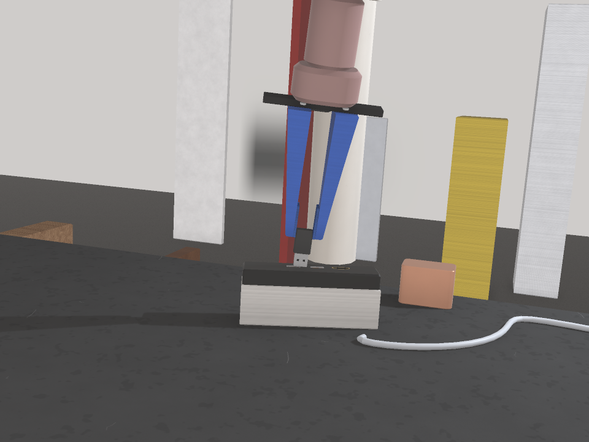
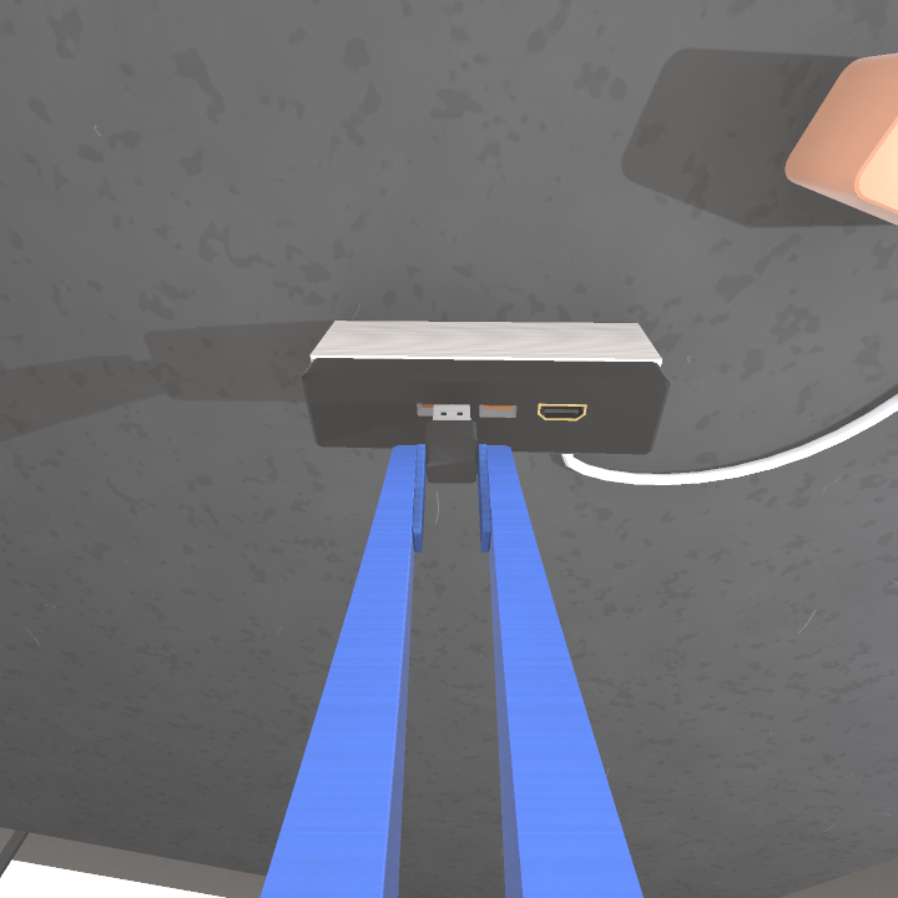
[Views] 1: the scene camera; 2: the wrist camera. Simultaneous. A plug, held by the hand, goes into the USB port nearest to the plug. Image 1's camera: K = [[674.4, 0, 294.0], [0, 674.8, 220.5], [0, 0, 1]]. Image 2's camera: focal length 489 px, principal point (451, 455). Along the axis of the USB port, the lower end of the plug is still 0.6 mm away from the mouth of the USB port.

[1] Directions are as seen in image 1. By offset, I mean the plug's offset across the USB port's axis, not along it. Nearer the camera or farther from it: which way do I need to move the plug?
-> Nearer the camera.

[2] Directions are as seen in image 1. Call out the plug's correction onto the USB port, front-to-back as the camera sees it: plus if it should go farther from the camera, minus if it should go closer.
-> -0.8 mm

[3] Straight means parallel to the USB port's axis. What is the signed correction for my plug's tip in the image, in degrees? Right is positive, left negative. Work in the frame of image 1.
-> 4°

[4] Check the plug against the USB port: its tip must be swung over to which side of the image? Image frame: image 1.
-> Right

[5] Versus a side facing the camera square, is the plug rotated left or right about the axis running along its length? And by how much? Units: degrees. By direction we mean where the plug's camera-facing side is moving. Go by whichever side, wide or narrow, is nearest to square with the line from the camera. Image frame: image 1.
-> Can't tell exactly from this view: somewhere between 1 degree left and 34 degrees right. I'd look again from closer, or from another side.
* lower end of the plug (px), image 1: (299, 265)
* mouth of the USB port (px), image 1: (293, 266)
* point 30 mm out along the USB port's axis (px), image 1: (295, 233)
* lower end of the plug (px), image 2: (451, 410)
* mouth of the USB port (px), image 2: (435, 409)
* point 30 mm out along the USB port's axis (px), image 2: (425, 462)
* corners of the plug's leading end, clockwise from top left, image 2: (433, 404), (469, 404), (469, 415), (434, 415)
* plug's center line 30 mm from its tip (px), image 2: (451, 465)
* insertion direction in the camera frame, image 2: [0.07, -0.58, 0.81]
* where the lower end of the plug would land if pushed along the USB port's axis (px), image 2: (451, 409)
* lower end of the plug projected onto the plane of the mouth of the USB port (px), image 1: (299, 266)

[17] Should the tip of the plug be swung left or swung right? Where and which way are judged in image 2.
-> It should be swung right.
